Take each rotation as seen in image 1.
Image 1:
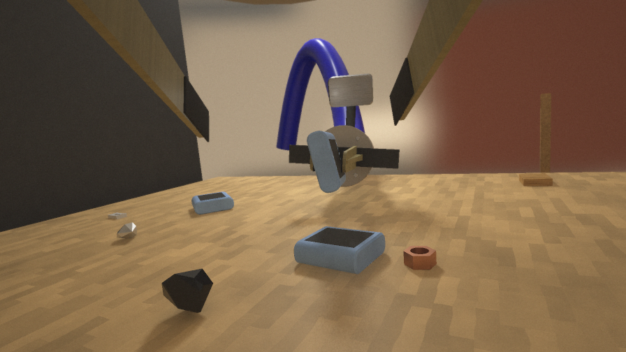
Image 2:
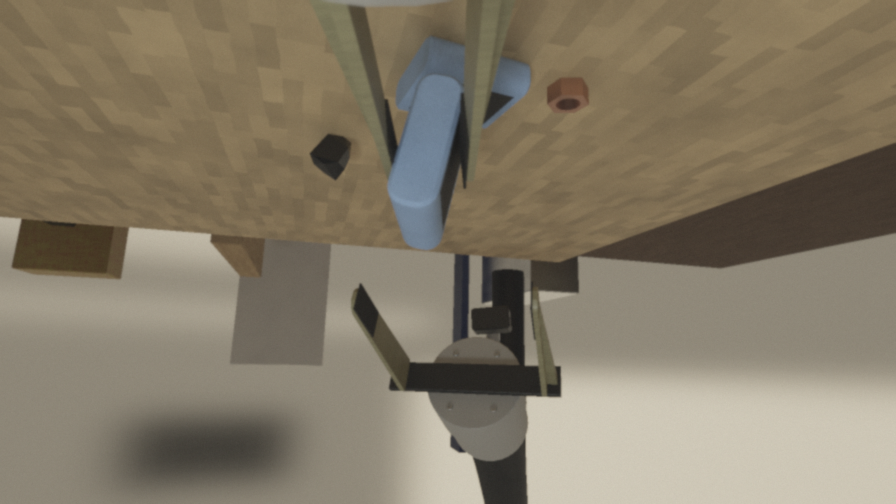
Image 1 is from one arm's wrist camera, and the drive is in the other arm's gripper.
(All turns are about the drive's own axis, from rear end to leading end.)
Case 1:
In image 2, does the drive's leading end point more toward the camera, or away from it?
Away
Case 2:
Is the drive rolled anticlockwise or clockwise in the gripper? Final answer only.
Anticlockwise
